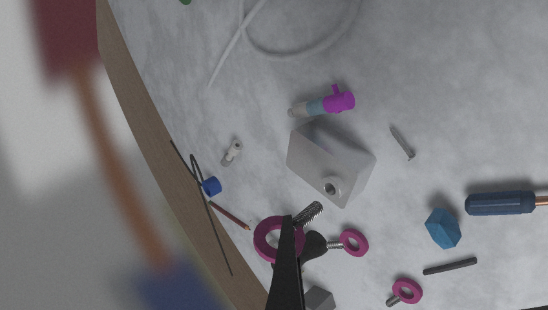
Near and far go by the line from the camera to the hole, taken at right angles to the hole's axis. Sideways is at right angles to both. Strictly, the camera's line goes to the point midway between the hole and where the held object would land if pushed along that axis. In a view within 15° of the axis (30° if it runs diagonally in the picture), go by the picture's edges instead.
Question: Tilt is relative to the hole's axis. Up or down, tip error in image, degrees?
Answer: Up 1.8°

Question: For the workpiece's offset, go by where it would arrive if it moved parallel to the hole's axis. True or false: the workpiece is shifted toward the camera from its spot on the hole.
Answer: True

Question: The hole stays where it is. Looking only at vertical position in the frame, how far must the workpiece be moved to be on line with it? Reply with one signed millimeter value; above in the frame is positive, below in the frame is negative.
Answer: +4.8 mm

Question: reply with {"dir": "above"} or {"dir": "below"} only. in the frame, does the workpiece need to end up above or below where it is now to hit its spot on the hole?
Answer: {"dir": "above"}
